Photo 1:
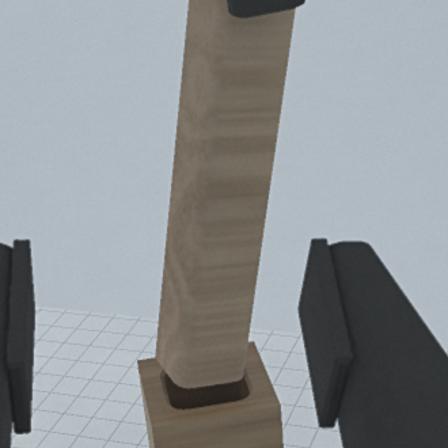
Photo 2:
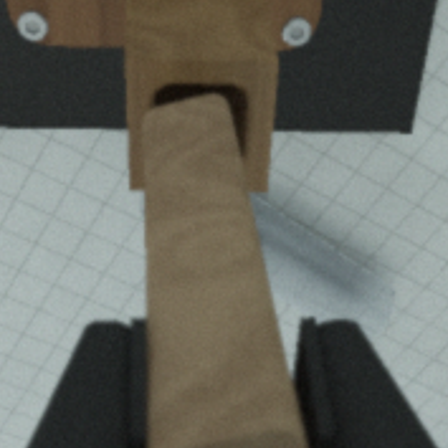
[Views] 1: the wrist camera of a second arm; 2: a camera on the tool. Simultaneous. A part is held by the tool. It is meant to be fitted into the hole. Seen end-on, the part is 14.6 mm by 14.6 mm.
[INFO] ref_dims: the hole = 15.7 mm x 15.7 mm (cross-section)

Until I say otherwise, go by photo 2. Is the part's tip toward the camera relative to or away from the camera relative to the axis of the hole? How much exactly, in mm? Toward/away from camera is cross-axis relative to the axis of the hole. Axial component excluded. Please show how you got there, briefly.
Photo 2: tip at x=192, y=142, hole at x=200, y=129
Photo 1: tip at x=198, y=367, hole at x=205, y=381
Let g be the gap along the axis, d the offset away from photo 2's camera, and s the offset to the right in photo 2
s ≈ -1.5 mm
In photo 2 it looks 2.0 mm out along the axis: 0.5 g + 0.86 d + 0.01 s = 2.0
In photo 1 it looks 3.0 mm out along the axis: 0.84 g - 0.11 d - 0.53 s = 3.0
Solving: g = 2.7 mm, d = 0.8 mm
Answer: 0.8 mm away
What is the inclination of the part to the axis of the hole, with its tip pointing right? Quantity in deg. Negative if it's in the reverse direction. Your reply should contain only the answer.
-1
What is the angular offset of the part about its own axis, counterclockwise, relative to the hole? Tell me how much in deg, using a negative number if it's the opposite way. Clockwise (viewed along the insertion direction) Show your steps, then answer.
Across its tip, its midline runs from x=153, y=152 to x=232, y=132
Matched to the hole, that would run from x=151, y=141 to x=233, y=142
So it's rolled about 15° counterclockwise
Answer: +15
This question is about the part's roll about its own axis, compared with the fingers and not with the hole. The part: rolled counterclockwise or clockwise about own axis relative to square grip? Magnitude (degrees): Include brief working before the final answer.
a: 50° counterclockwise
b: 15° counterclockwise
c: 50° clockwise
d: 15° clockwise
Across its tip, its midline runs from x=153, y=152 to x=232, y=132
Square in the fingers, that would run from x=151, y=141 to x=233, y=142
So it's rolled about 15° counterclockwise
Answer: b
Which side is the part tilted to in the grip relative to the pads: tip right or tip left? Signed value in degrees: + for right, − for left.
0
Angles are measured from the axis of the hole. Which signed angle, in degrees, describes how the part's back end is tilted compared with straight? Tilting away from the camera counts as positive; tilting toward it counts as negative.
-11°
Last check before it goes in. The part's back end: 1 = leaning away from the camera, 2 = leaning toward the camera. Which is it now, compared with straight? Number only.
2
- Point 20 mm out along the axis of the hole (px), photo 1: x=196, y=292
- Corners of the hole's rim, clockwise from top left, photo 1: x=161, y=367, x=236, y=355, x=252, y=396, x=172, y=410
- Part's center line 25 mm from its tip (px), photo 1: x=212, y=252
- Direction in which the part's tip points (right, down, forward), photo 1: [-0.10, 0.87, 0.49]
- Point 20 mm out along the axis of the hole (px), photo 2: x=206, y=196
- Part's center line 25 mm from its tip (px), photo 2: x=200, y=200
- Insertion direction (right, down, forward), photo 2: [-0.07, -0.72, 0.69]
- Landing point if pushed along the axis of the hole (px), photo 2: x=192, y=133
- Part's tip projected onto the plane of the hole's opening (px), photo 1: x=199, y=378
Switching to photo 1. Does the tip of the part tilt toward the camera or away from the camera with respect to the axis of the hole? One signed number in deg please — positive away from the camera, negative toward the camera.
-1
